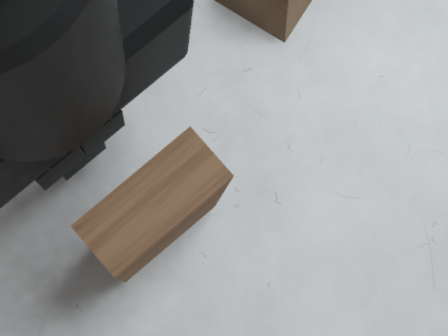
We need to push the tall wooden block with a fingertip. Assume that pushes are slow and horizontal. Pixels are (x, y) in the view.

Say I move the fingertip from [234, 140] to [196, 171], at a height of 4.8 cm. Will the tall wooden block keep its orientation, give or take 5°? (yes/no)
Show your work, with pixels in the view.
In the view, it goes mostly left.
The center of mass is at [153, 214]. Projected to the push's height, it's at [153, 209].
The push's line passes through the center of mass.
Pushing left, through the center of mass, slides it with almost no turn.
Answer: yes
